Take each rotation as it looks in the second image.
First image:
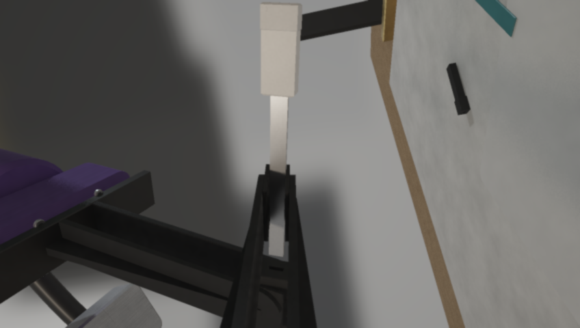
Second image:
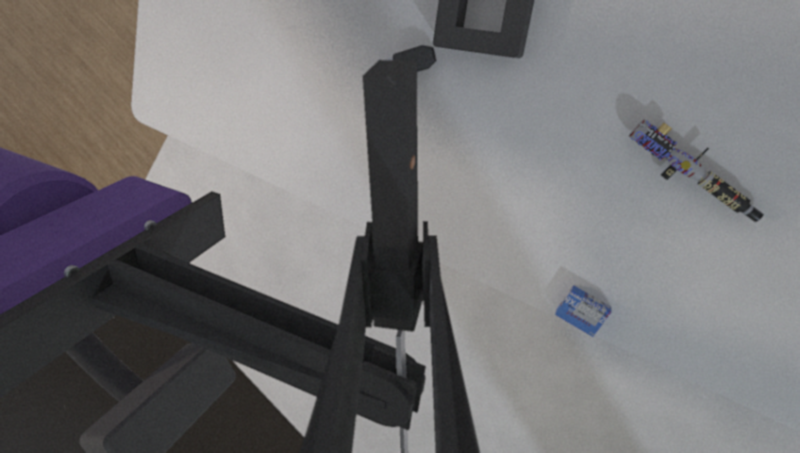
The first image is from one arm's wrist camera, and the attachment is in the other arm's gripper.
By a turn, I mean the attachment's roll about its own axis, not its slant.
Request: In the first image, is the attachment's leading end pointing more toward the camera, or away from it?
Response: Toward
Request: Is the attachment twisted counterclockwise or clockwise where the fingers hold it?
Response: Clockwise
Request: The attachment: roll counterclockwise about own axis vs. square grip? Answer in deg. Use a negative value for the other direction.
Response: -11
